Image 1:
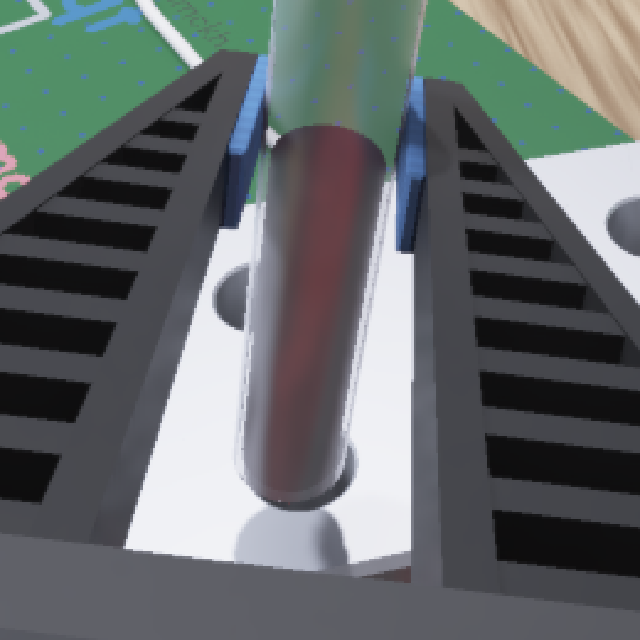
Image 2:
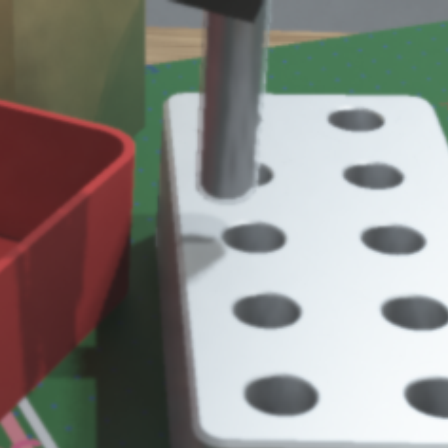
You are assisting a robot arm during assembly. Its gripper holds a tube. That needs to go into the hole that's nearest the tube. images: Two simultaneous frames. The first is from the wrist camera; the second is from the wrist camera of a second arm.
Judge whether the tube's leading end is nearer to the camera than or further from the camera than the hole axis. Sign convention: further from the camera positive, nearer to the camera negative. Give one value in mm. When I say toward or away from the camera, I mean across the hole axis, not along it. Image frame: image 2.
2

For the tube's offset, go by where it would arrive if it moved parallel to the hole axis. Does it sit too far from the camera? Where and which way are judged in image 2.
Yes.

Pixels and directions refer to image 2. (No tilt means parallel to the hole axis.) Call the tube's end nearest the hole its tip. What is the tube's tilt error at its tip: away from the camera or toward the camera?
The tip is off by 8° away from the camera.

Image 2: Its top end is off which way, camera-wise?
Toward the camera.
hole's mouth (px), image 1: (301, 463)
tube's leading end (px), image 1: (288, 459)
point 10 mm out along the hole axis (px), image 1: (297, 413)
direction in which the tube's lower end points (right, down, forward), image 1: [-0.14, 0.76, 0.63]
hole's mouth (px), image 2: (253, 236)
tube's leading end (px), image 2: (226, 189)
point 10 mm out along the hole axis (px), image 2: (258, 195)
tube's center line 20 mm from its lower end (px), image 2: (231, 107)
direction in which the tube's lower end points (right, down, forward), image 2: [0.04, 0.68, 0.73]
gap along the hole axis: 10 mm
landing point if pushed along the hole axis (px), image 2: (222, 231)
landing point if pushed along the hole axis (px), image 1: (292, 510)
